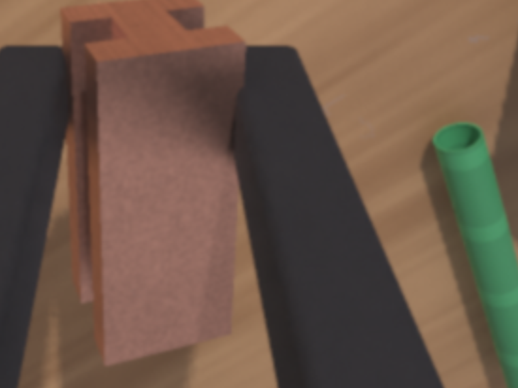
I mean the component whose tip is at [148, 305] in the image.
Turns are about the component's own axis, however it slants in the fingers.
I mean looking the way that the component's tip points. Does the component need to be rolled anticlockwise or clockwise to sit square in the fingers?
Clockwise
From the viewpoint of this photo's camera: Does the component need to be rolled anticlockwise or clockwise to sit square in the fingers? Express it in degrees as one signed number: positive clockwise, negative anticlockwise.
19
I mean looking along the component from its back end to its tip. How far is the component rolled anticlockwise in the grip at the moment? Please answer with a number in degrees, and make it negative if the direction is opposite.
19
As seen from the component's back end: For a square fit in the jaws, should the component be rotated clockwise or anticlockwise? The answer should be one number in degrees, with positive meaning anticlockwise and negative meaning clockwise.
-19
